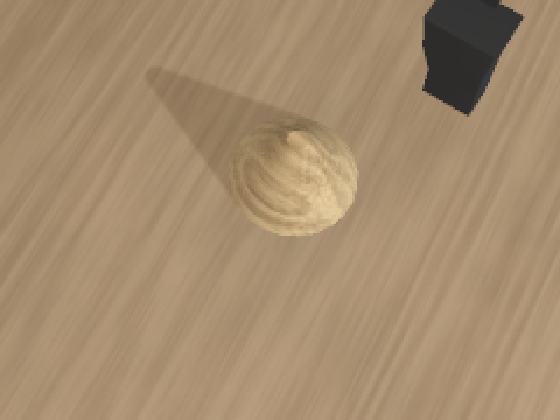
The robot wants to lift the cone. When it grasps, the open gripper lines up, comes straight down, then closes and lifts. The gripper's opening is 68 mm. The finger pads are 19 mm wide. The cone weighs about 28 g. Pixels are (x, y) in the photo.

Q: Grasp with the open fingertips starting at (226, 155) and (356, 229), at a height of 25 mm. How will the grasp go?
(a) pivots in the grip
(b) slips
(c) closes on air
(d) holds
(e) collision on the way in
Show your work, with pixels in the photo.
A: Way in: clear.
The fingers overlap it by 10 mm from their tips.
They meet a corner or a slope.
That's too steep for friction to hold.
Answer: b
